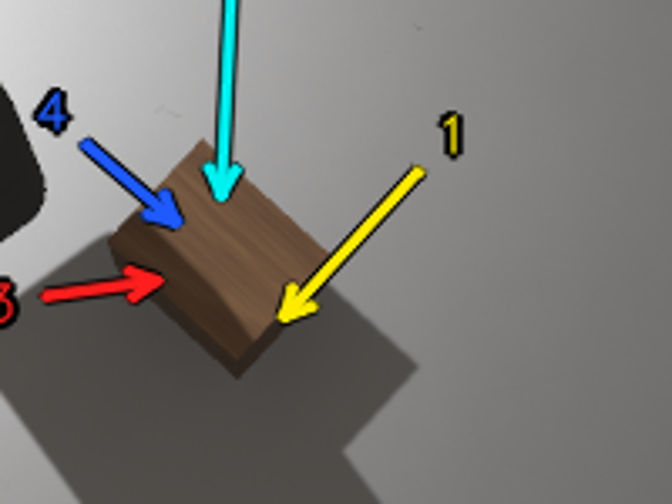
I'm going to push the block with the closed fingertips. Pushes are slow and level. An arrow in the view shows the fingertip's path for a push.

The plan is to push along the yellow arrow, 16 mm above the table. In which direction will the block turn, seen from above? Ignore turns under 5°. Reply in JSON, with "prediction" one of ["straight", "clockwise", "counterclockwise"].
{"prediction": "clockwise"}
